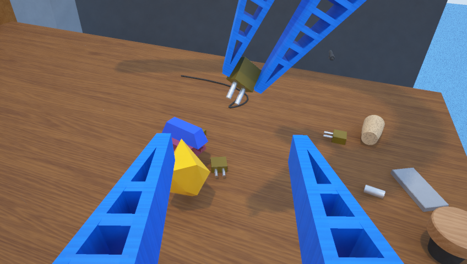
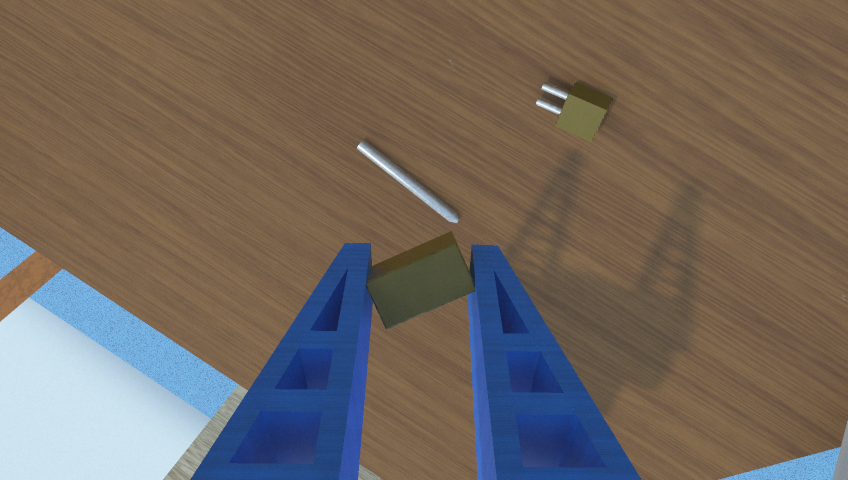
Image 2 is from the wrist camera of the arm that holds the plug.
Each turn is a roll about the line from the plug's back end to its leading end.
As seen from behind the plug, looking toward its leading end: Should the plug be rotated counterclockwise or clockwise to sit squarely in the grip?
clockwise
